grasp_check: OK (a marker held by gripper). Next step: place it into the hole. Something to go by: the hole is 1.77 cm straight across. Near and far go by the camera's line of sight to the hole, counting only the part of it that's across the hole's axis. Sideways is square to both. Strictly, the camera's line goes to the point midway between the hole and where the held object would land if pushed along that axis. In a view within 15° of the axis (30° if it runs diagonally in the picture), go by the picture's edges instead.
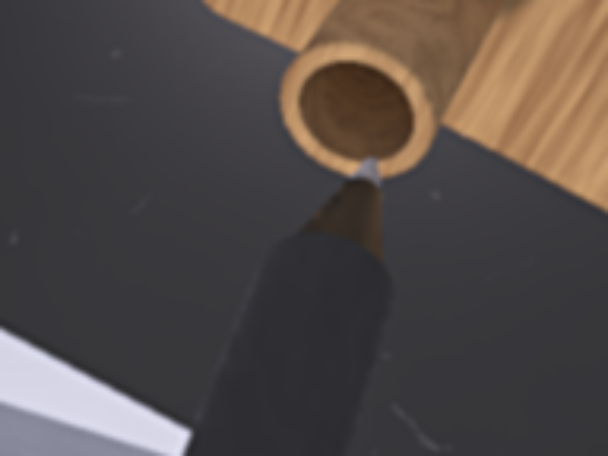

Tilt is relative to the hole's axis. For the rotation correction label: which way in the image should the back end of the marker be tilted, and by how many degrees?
Left, 5°

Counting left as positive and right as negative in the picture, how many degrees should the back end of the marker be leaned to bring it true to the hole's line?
5°

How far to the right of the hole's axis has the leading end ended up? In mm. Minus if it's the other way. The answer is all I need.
+5.5

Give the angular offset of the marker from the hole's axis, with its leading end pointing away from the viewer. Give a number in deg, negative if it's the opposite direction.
+3

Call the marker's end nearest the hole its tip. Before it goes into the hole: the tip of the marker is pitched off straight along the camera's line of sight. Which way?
Away from the lens
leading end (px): [372, 163]
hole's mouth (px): [356, 112]
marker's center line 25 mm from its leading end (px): [330, 276]
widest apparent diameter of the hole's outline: 122 px
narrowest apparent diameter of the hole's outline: 97 px
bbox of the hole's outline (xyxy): [298, 60, 415, 162]
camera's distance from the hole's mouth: 19.8 cm
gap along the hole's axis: 11.9 mm
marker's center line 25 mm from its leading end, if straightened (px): [310, 275]
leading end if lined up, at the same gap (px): [328, 157]
